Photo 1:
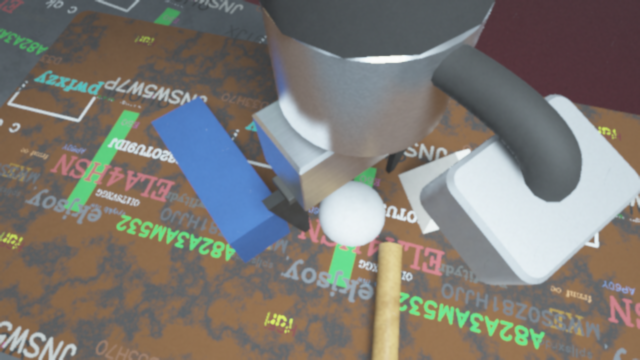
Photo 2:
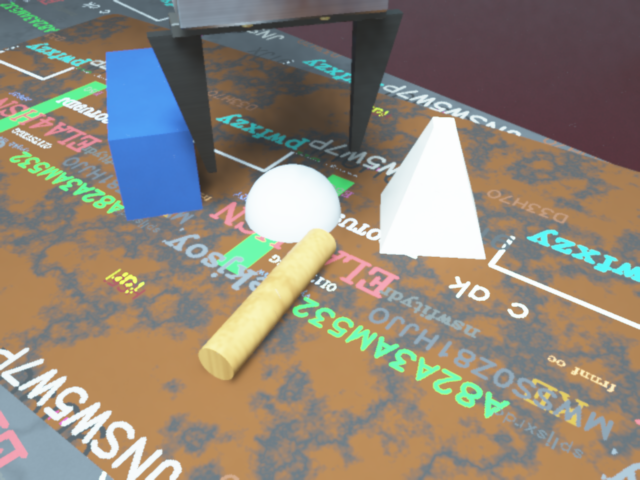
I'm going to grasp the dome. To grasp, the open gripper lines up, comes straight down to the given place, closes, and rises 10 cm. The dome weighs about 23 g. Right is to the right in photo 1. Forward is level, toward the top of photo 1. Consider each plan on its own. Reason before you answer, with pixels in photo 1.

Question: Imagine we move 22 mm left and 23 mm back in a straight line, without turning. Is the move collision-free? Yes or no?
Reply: Path of the gripper's tip: (349, 198) to (318, 229)
Height above the table: 33 mm to 33 mm
Nothing is in the way.
Answer: Yes

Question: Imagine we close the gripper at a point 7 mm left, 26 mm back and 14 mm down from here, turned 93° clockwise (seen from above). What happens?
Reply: Open fingertips: (312, 202) and (369, 281)
Their height above the table: 19 mm
Way in: clear.
Between the pads: nothing. They close 4 mm to the side of it.
Answer: The fingers miss it, and close on air.

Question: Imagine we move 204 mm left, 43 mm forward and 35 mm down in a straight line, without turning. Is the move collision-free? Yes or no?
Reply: Path of the gripper's tip: (349, 198) to (109, 171)
Height above the table: 33 mm to -2 mm
After 19 mm, a finger hits the block at (277, 211).
Answer: No
